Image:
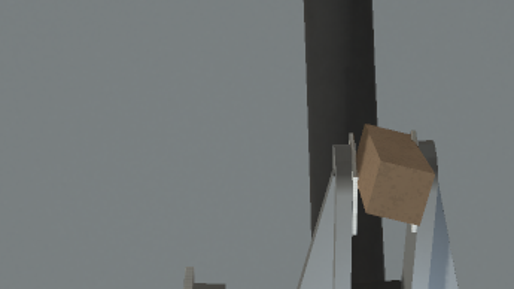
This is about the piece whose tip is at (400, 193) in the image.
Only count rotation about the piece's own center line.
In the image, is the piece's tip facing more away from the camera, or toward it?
Toward
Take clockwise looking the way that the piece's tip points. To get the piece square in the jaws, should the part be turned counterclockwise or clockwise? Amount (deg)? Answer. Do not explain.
Clockwise, 17°
